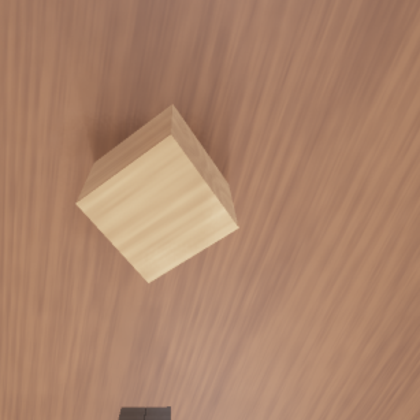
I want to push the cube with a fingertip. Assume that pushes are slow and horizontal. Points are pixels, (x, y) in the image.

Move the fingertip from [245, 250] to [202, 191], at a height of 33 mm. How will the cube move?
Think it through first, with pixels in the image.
In the image, it goes mostly up.
The center of mass is at [160, 192].
The push's line passes right of the center of mass.
Pushing up, right of the center of mass, turns it counterclockwise.
Answer: It slides, and turns counterclockwise by about 30° (seen from above).
